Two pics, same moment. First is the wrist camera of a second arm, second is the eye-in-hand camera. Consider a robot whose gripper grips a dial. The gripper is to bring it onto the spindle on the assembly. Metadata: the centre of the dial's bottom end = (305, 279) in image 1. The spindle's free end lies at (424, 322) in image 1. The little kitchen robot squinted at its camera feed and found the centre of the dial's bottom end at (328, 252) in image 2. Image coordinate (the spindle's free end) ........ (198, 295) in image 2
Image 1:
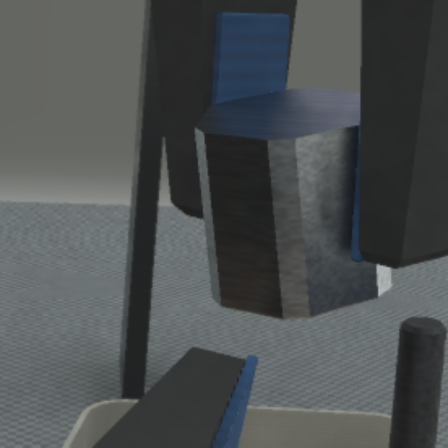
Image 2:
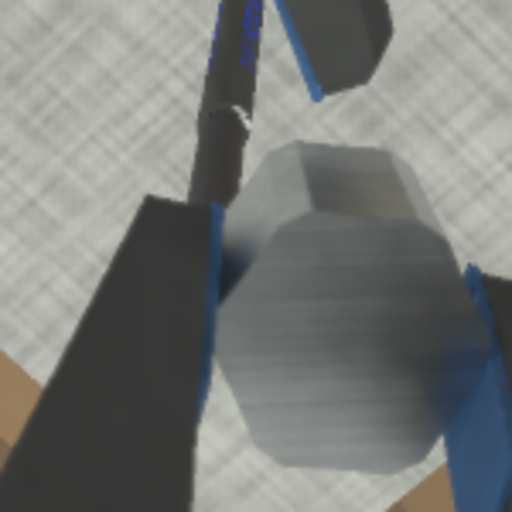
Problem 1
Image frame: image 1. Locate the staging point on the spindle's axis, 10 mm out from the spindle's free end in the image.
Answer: (431, 244)
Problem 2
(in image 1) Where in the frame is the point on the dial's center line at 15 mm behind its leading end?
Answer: (295, 164)
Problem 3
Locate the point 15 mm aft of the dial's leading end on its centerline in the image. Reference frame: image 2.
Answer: (344, 312)
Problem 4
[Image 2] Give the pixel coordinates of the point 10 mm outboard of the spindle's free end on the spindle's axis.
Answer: (190, 353)
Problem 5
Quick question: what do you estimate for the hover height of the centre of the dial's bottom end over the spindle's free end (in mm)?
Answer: 5
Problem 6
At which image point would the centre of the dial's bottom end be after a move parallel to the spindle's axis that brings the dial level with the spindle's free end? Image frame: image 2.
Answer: (328, 227)
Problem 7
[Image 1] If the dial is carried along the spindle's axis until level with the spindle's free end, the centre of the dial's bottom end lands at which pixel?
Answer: (302, 317)
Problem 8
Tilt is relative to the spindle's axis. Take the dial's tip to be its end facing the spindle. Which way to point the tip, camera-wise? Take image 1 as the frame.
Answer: Toward the camera.
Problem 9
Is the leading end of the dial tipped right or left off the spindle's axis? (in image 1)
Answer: right
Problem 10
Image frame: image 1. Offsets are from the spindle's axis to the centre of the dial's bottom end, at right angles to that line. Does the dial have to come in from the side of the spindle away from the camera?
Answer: No
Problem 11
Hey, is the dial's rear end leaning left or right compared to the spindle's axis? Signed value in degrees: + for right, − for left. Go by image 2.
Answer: 4.0
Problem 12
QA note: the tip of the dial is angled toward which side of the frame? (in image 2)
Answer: Left
